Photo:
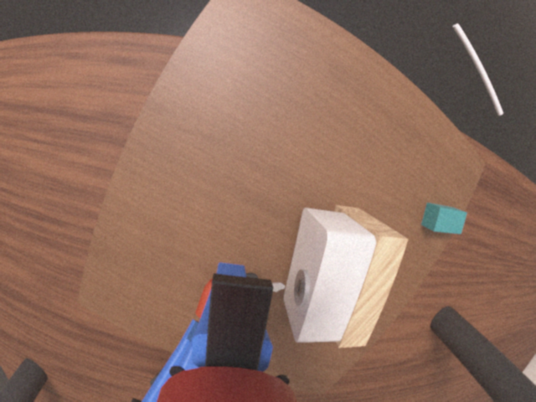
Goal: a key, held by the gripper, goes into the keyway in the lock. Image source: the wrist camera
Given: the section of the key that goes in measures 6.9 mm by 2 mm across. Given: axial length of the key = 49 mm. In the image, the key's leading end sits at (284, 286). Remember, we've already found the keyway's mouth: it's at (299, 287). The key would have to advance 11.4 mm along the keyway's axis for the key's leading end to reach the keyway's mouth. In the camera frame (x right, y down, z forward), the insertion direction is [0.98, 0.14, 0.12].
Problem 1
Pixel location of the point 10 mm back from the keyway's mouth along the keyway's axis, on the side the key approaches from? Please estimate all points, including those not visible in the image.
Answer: (286, 286)
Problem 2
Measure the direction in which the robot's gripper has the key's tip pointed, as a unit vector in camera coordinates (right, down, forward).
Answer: [0.96, 0.05, 0.29]
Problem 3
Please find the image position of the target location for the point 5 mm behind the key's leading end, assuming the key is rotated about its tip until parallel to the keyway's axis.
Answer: (277, 286)
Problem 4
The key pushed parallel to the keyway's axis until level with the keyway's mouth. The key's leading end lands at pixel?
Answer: (299, 287)
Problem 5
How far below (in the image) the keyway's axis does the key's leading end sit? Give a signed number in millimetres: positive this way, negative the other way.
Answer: 0.0
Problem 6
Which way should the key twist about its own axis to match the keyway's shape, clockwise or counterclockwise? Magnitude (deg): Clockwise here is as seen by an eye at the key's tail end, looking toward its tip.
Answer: Can't tell exactly from this view: somewhere between 40 degrees clockwise and 10 degrees counterclockwise. A closer look or another angle would help.
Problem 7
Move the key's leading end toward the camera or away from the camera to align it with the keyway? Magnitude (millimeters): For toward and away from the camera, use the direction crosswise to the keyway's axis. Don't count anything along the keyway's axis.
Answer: Unclear from this view: probably between 5.0 mm toward and 6.0 mm away. I'd look again from closer, or from another side.
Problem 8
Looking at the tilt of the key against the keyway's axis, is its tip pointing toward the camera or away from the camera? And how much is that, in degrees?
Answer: away, 8 degrees
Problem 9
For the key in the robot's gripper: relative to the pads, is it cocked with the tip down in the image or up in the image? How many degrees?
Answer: Unclear from this view: somewhere between 19 degrees up and 12 degrees down. I'd look again from closer, or from another side.
